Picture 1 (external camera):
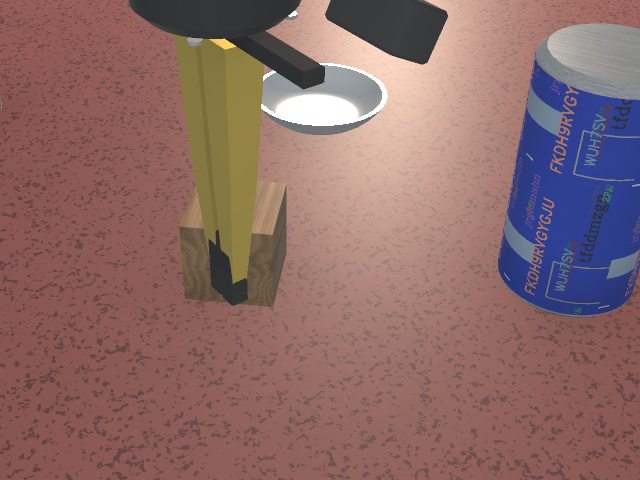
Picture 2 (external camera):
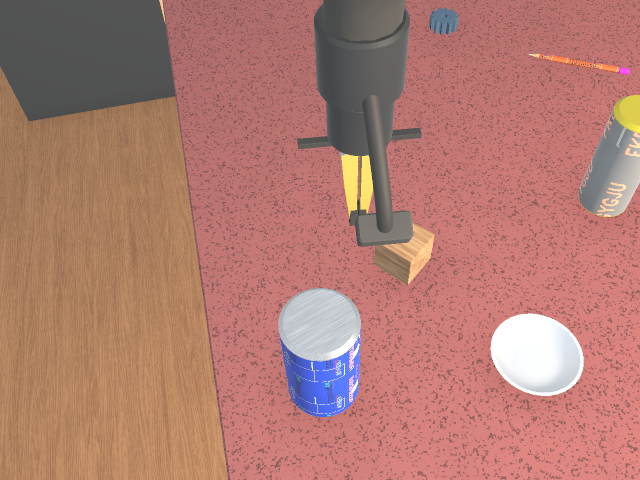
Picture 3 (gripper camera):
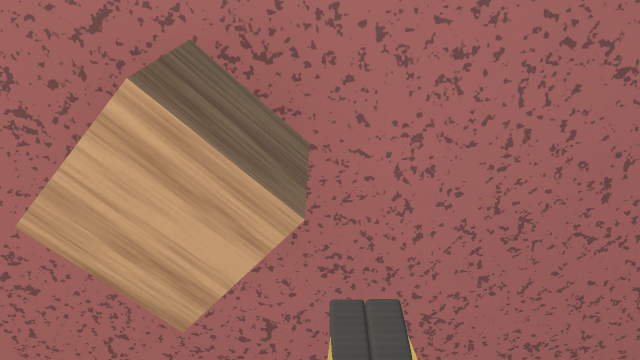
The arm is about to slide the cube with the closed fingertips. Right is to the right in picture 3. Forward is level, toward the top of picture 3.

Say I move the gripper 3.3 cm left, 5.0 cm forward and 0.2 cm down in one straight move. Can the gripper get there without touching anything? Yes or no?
No

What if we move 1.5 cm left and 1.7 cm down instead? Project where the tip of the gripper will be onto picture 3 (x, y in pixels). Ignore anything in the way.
(305, 269)

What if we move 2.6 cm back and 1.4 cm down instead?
(356, 344)

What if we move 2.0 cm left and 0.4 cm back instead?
(286, 321)

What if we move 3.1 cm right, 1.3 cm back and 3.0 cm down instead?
(450, 276)
